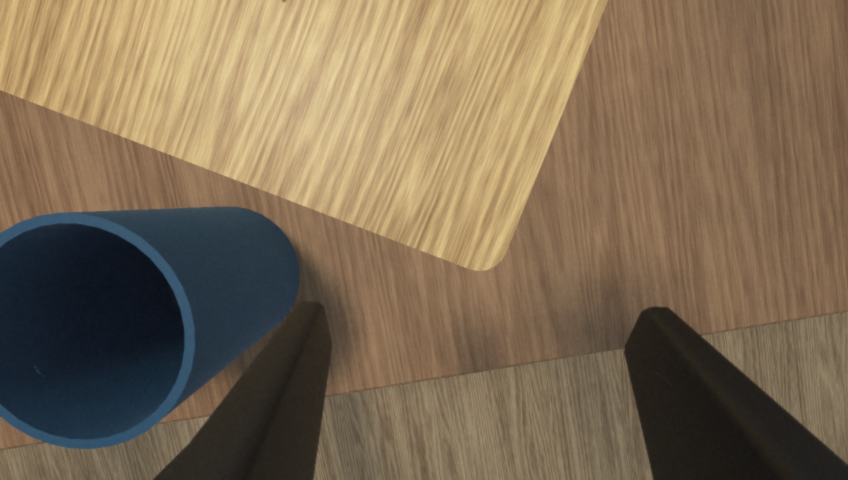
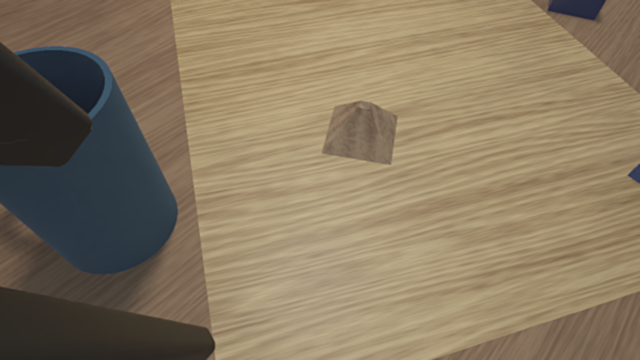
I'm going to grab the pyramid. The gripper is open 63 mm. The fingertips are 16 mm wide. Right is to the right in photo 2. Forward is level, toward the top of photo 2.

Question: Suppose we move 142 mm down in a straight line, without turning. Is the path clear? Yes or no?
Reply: No
